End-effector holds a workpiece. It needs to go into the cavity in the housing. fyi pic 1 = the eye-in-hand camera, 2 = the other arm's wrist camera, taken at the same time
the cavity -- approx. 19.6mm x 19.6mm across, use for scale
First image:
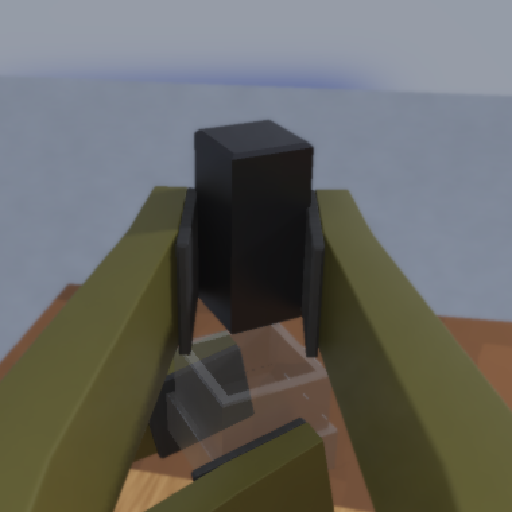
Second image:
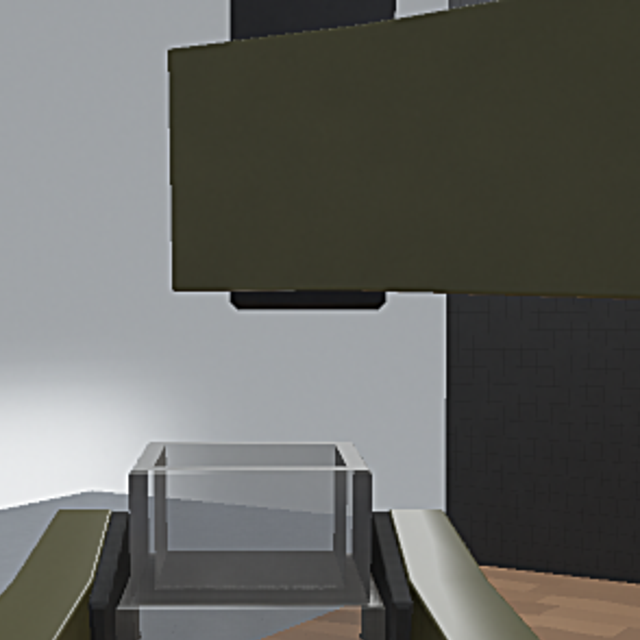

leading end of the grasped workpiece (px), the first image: (249, 308)
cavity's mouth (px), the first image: (250, 357)
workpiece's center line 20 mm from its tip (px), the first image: (251, 212)
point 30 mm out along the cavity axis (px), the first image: (253, 224)
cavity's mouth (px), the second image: (250, 454)
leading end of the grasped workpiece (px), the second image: (304, 308)
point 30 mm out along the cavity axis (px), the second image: (250, 161)
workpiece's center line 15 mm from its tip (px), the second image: (307, 154)
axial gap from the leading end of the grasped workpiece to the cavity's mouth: 15.4 mm
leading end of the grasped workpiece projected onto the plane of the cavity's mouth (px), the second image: (303, 458)
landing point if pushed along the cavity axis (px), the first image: (248, 375)
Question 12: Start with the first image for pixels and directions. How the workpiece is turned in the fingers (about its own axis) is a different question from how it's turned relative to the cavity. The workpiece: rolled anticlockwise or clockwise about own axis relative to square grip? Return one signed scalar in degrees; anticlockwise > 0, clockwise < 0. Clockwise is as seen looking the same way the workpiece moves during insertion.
27
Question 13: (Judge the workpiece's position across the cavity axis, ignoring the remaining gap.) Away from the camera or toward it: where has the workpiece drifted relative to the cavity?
Toward it
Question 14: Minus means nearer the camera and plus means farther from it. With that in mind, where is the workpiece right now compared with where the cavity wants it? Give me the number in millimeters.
-6.5 mm
